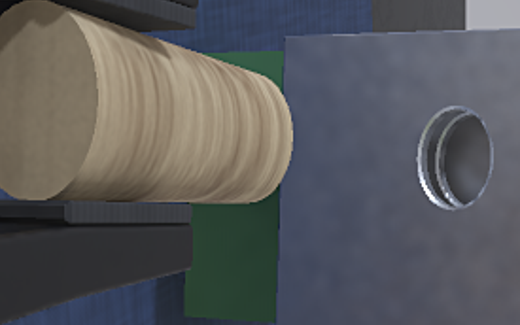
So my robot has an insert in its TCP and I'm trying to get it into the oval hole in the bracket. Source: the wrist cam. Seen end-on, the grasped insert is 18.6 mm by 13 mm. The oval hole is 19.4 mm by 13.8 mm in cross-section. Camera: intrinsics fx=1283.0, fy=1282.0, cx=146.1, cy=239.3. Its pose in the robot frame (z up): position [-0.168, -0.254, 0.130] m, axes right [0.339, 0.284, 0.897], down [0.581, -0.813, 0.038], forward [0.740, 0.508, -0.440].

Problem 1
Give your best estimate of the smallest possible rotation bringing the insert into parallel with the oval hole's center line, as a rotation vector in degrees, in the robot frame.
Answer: [3, -4, 0]
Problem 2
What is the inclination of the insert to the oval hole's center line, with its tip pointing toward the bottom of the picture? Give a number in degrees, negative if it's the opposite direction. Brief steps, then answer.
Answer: Tip at [248, 138]
50 mm back along its center line: [118, 115]
If it were straight, that would be at [78, 112]
The difference has a component of 4.2 px toward the bottom of the picture
At about 9.28 px/mm, that's 4.2 / 9.28 = 0.5 mm
Its back end leans asin(0.5 / 50) = 1° that way, so its tip points toward the top of the picture
Answer: -1
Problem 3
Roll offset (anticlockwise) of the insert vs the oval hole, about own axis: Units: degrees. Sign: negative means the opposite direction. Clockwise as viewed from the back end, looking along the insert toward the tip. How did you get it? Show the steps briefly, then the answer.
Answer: Across its tip, its midline runs from [247, 201] to [250, 73]
Matched to the oval hole, that would run from [247, 201] to [250, 73]
So it's rolled about 0°
Answer: 0
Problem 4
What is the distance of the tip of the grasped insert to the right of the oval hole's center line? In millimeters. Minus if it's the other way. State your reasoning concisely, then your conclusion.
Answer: Tip at [248, 138], oval hole at [454, 157]
Gap along the axis ≈ 81.3 mm
Pushed straight in, it lands at [398, 160]
Its miss has a component of 56.1 px to the left
Scale that way ≈ 5.01 px/mm
Offset = 56.1 / 5.01 = 11.2 mm
Answer: -11.2
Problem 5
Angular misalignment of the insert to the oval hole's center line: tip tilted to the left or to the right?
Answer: Left
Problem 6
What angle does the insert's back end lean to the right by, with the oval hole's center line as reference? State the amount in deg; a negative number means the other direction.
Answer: 5
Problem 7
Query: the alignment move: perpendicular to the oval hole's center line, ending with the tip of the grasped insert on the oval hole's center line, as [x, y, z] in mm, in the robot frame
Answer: [-0.4, 0.5, 11.2]
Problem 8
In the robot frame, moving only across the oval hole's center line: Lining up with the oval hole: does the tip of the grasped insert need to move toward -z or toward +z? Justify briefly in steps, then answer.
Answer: Move to the right ≈ 11.2 mm, along [-0.02, 0.02, 1.00]
Move toward the bottom of the picture ≈ -0.3 mm, along [0.59, -0.80, 0.03]
z: 11.2 × 1.0 + -0.3 × 0.03 = 11.2 mm
Answer: +z
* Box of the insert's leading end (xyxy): [206, 73, 292, 202]
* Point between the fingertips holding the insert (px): [117, 118]
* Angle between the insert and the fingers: 9 degrees
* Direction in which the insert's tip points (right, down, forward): [0.35, -0.03, 0.93]
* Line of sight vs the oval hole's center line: 13 degrees
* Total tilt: 5 degrees
